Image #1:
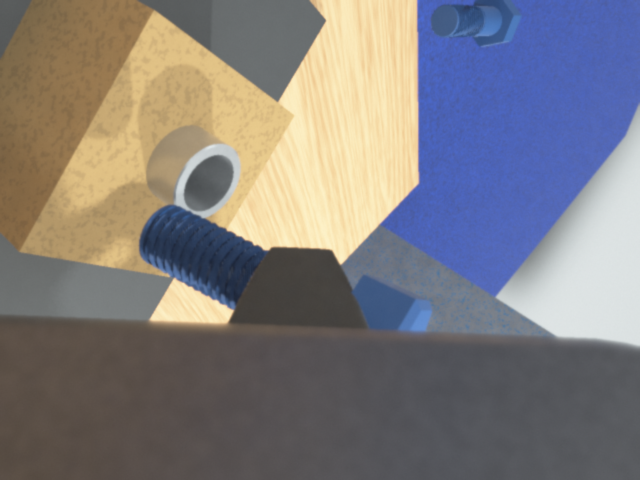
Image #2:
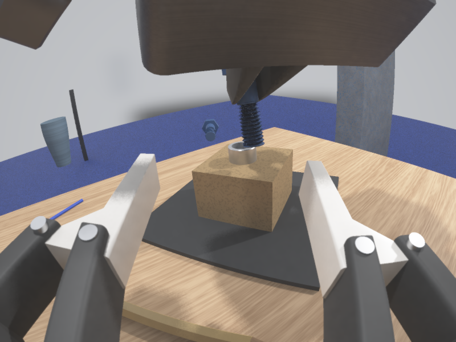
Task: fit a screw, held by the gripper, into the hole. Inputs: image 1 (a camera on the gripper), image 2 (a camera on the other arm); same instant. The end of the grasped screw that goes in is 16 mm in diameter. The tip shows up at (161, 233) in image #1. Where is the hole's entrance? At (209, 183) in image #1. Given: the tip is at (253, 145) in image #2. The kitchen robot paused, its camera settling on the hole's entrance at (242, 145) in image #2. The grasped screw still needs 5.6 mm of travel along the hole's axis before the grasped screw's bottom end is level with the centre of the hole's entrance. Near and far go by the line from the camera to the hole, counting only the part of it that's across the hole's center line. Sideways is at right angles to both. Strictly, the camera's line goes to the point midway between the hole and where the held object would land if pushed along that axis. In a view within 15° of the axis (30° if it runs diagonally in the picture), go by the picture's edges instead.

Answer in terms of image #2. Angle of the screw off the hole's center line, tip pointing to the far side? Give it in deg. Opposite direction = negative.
-9.1
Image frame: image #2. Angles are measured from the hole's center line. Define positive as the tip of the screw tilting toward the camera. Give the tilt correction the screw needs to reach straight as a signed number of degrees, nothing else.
-9.1
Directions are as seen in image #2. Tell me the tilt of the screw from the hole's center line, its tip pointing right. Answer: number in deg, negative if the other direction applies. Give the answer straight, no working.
5.2
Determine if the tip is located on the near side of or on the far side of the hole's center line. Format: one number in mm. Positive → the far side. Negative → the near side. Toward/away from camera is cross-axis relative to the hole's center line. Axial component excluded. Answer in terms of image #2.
-17.3
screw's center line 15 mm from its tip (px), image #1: (210, 258)
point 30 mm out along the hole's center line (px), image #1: (291, 241)
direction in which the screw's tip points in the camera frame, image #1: [-0.84, -0.39, 0.37]
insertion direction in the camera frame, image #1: [-0.73, -0.50, 0.46]
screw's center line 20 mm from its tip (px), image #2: (249, 117)
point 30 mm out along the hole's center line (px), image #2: (239, 107)
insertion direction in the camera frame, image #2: [0.07, 0.92, 0.39]
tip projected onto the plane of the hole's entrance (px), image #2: (254, 152)
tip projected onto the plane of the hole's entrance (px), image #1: (147, 222)
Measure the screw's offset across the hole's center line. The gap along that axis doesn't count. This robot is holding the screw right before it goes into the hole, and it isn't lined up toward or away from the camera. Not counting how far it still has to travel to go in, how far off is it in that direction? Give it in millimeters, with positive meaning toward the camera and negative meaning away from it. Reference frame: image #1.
+9.3 mm
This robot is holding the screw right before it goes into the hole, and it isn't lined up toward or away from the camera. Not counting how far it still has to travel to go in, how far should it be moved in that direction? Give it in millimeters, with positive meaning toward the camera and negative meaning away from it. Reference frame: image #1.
-9.3 mm
